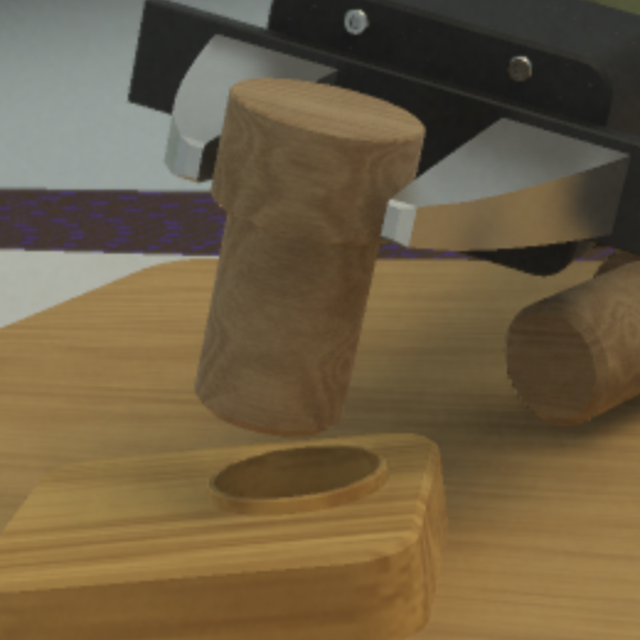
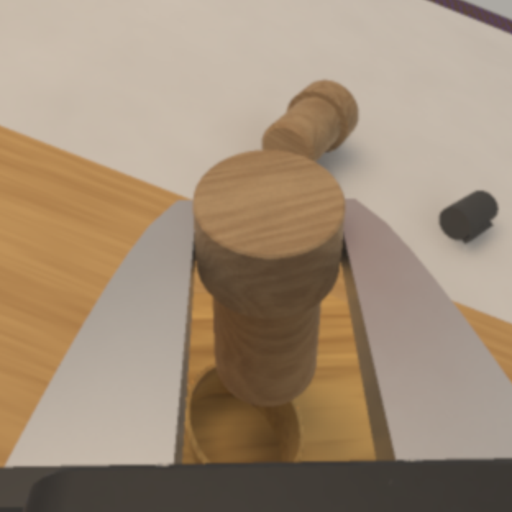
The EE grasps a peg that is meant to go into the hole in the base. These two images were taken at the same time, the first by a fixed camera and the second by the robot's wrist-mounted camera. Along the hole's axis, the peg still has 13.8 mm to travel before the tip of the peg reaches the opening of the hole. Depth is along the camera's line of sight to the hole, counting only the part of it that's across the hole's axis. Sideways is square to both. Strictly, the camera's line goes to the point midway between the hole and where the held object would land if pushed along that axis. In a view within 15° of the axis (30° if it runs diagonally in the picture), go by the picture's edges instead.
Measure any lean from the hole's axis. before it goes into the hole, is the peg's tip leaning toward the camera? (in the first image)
no

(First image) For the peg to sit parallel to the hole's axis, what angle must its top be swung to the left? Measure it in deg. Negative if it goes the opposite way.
18

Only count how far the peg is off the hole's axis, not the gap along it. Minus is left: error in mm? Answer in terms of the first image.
-4 mm

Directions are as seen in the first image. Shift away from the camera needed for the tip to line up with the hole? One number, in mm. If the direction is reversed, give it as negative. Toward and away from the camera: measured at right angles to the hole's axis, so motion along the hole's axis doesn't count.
6
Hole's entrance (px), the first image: [297, 471]
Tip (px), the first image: [266, 411]
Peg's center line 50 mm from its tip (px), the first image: [320, 144]
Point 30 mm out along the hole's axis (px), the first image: [275, 313]
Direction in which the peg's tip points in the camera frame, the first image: [-0.22, 0.91, 0.35]
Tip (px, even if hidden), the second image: [265, 360]
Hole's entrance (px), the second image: [245, 418]
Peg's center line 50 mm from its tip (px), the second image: [268, 218]
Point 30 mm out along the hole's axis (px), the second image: [284, 343]
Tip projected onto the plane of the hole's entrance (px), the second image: [248, 392]
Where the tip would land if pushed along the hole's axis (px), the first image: [276, 484]
